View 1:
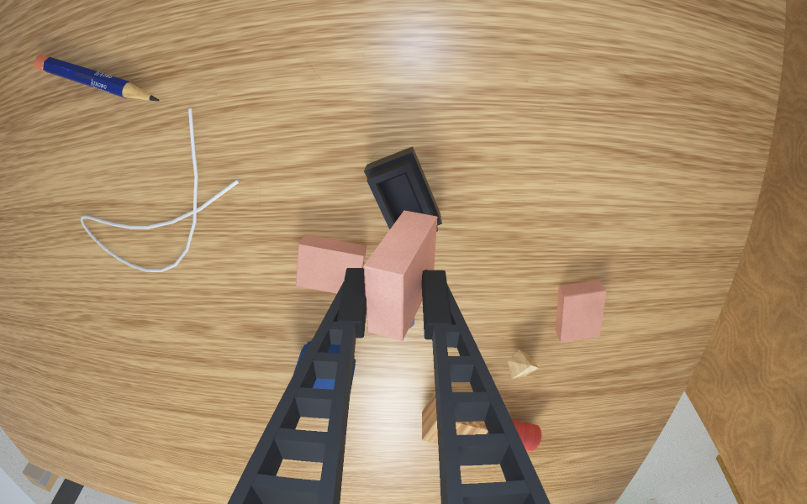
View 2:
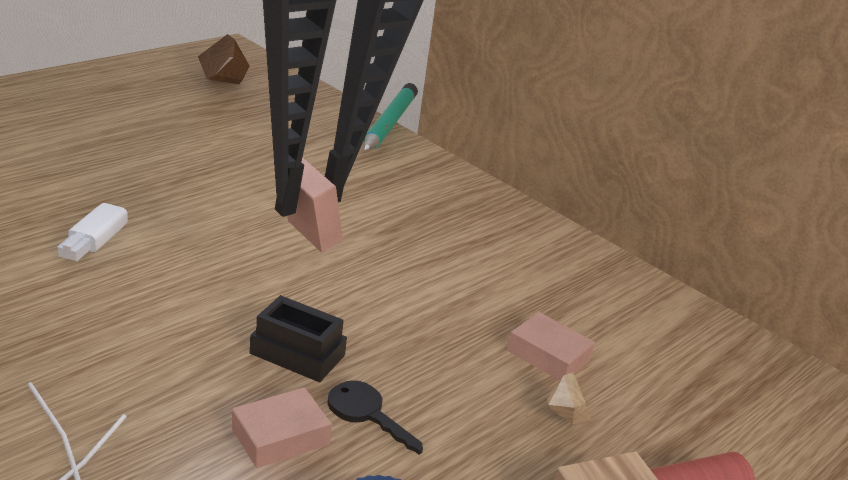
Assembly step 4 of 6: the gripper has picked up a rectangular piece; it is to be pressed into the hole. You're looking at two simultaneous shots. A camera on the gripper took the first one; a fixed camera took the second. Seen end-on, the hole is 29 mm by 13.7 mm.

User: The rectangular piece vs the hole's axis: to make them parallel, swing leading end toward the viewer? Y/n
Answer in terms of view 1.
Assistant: No
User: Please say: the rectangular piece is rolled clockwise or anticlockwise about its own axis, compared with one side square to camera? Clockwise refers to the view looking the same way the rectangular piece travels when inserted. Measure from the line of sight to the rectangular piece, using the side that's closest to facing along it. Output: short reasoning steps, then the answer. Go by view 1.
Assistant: Across its leading end, its midline runs from (405, 241) to (434, 247)
Square to the camera, that would run from (406, 237) to (432, 252)
So it's rolled about 23° anticlockwise
So: Anticlockwise
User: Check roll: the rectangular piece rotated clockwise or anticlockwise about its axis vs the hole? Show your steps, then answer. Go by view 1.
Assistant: Across its leading end, its midline runs from (405, 241) to (434, 247)
Matched to the hole, that would run from (406, 247) to (433, 242)
So it's rolled about 24° clockwise
So: Clockwise
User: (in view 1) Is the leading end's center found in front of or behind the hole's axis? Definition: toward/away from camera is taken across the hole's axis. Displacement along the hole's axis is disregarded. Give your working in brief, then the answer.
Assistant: View 1: leading end at (419, 244), hole at (403, 206)
View 2: leading end at (315, 231), hole at (300, 317)
Let g be the gap along the axis, d the offset away from view 1's camera, and s the offset to the right in view 1
s ≈ 7.7 mm
In view 1 it looks 14.0 mm out along the axis: 0.37 g + 0.93 d - 0.05 s = 14.0
In view 2 it looks 42.1 mm out along the axis: 0.8 g - 0.47 d + 0.36 s = 42.1
Solving: g = 47.2 mm, d = -3.3 mm
So: In front
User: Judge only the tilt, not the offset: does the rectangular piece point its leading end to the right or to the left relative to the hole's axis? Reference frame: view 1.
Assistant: Right
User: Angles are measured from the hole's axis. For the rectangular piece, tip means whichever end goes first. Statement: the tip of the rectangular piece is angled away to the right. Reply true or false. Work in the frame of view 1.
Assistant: true
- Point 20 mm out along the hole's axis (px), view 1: (401, 223)
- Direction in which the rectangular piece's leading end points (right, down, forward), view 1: [0.33, -0.53, 0.78]
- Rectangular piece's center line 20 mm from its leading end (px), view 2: (310, 202)
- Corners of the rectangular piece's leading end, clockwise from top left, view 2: (289, 222), (309, 210), (341, 240), (322, 252)
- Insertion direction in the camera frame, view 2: [-0.13, 0.85, 0.52]
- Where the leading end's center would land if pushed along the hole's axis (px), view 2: (308, 309)
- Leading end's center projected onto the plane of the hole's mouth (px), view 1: (419, 200)
